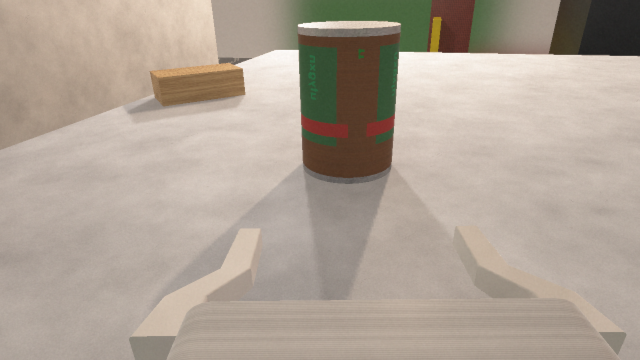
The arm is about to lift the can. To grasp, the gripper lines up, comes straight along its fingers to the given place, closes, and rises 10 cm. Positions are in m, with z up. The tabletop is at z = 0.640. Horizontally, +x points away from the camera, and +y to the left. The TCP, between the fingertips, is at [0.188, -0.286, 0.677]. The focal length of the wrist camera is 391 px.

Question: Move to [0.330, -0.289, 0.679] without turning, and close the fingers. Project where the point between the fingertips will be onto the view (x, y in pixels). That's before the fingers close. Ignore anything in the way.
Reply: [344, 128]

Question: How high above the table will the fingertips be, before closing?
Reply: 0.039 m

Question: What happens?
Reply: It slips out as the fingers close.

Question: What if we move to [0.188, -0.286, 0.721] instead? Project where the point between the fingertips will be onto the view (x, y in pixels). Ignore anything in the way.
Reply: [360, 139]

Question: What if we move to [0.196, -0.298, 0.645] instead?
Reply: [380, 284]

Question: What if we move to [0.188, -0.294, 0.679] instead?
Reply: [376, 234]
